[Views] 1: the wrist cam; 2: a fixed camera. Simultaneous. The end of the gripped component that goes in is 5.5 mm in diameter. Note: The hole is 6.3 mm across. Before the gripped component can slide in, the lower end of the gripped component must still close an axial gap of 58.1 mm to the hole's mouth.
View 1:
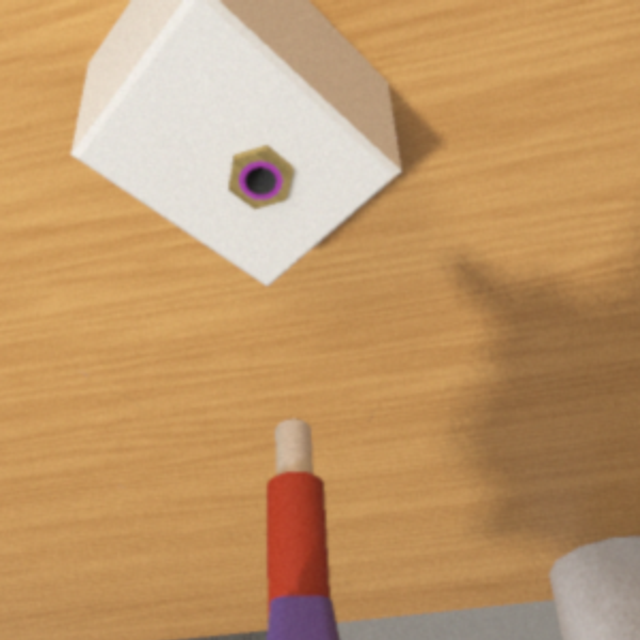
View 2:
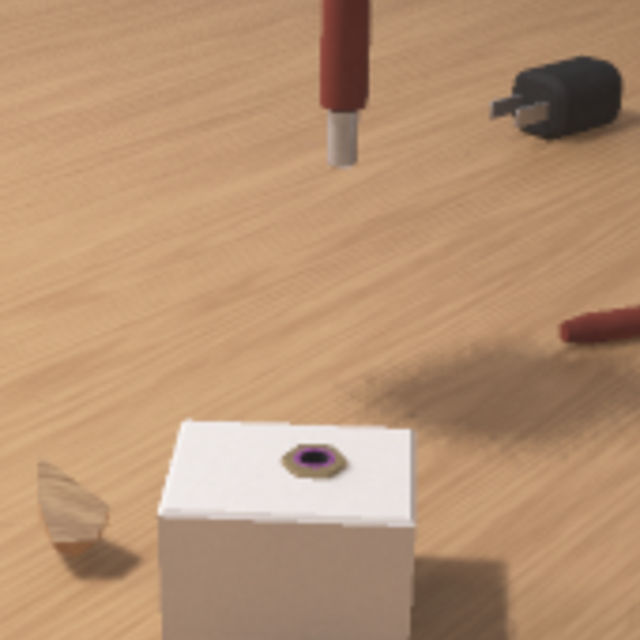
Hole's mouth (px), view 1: x=260, y=181
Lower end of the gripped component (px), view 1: x=293, y=426
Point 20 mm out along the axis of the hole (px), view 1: x=261, y=253
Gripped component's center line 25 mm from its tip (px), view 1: x=298, y=573
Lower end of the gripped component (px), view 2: x=341, y=165
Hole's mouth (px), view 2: x=314, y=458
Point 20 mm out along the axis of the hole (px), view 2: x=316, y=365
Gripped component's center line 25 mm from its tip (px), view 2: x=345, y=22
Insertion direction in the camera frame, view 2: [-0.01, 0.84, 0.55]
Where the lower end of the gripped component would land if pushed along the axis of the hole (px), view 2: x=334, y=451
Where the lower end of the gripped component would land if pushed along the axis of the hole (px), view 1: x=285, y=182

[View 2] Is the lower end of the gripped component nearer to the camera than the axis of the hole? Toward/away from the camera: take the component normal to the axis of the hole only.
No

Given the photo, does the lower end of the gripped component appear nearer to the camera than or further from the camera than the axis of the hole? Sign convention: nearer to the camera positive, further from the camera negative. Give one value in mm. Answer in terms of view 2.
-2.8

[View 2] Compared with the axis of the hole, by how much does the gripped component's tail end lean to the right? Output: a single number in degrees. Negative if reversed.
0

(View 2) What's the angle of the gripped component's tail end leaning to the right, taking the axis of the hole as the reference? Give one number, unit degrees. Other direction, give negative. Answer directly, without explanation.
0

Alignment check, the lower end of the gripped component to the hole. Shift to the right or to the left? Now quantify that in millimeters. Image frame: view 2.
Left, 3.8 mm

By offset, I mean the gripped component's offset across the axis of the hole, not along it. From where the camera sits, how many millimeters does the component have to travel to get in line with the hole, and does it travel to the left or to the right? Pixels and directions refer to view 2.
3.8 mm, to the left

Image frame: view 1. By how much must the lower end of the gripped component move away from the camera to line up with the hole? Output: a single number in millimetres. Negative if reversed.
-0.4

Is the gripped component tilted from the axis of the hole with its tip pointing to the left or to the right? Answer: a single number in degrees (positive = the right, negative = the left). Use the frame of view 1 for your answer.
0
